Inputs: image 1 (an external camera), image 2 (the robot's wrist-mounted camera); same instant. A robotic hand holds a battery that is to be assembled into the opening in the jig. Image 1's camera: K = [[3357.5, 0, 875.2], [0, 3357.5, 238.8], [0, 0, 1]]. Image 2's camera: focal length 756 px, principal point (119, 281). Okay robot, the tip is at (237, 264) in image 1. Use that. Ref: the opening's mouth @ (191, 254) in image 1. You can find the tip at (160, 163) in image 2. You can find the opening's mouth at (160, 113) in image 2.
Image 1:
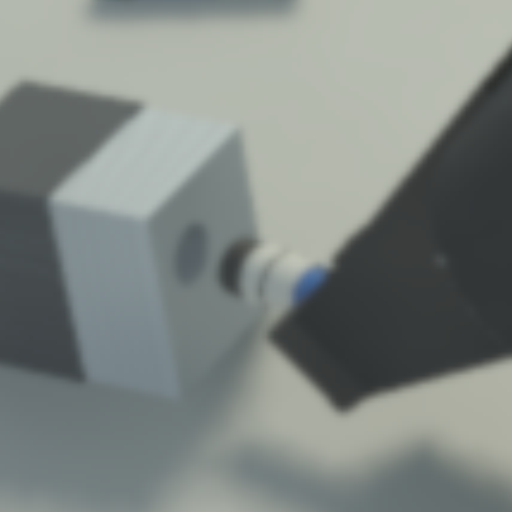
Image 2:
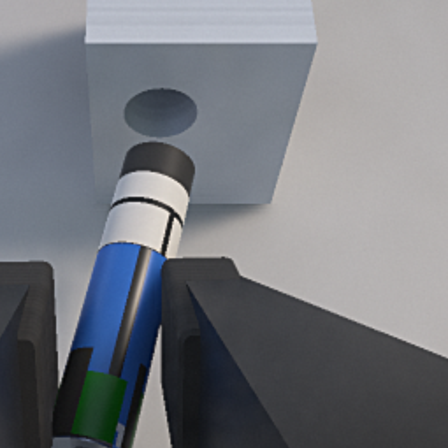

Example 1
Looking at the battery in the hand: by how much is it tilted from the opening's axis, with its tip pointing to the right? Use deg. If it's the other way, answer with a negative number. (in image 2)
12
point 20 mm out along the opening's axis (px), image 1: (291, 275)
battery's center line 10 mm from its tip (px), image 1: (280, 281)
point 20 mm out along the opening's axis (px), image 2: (162, 225)
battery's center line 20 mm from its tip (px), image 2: (130, 280)
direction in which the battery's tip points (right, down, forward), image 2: [0.23, -0.86, 0.46]
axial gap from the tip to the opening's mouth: 9 mm
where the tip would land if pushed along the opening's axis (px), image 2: (159, 113)
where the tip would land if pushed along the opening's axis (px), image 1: (191, 255)
